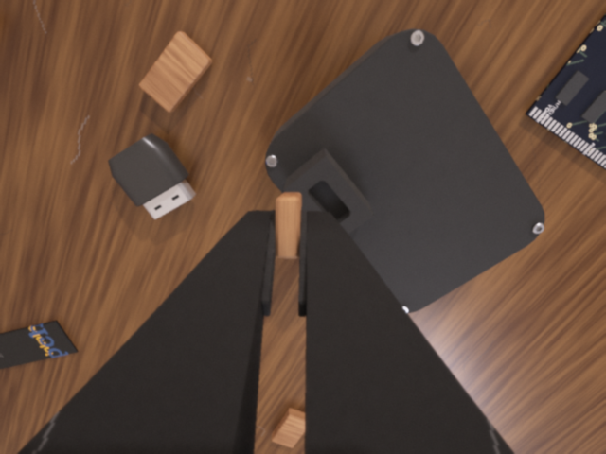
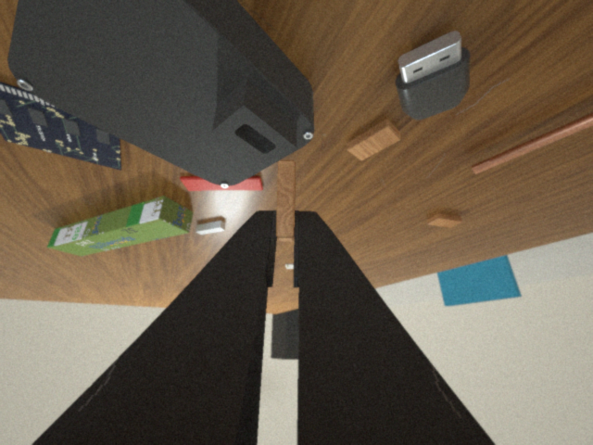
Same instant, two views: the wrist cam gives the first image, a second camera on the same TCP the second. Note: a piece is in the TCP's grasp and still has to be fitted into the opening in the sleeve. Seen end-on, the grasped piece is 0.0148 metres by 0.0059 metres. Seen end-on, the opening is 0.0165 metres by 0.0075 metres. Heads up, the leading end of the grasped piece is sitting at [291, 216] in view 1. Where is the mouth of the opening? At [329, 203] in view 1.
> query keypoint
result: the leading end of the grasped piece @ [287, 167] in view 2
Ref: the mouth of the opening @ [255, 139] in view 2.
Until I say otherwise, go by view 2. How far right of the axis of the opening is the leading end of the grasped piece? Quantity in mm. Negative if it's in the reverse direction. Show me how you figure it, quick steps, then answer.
Tip at [287, 167], opening at [255, 139]
Gap along the axis ≈ 12.7 mm
Pushed straight in, it lands at [288, 140]
Its miss has a component of 32.0 px right
Scale that way ≈ 2.62 px/mm
Offset = 32.0 / 2.62 = 12.2 mm
Final answer: 12.2
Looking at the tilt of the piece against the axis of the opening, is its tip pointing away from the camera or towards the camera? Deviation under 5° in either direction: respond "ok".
Towards
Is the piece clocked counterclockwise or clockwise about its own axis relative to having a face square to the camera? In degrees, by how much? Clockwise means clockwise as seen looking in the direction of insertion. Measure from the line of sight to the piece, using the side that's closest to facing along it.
Counterclockwise, 2°
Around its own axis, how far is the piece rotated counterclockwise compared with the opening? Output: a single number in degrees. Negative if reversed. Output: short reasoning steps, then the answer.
Across its tip, its midline runs from [281, 166] to [293, 167]
Matched to the opening, that would run from [283, 168] to [292, 165]
So it's rolled about 41° clockwise
Final answer: -41
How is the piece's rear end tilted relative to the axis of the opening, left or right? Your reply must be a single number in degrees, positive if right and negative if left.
1
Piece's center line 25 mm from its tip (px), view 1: [288, 227]
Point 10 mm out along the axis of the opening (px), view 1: [330, 214]
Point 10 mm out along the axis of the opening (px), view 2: [254, 160]
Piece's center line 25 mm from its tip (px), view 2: [285, 235]
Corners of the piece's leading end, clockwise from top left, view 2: [280, 159], [293, 160], [293, 173], [282, 173]
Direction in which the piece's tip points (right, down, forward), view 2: [0.02, -0.99, 0.15]
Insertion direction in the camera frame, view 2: [0.00, -0.91, 0.42]
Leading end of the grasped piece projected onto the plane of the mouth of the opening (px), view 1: [293, 202]
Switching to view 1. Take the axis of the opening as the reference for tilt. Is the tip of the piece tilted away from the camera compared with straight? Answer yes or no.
yes
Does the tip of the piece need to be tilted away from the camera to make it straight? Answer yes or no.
no
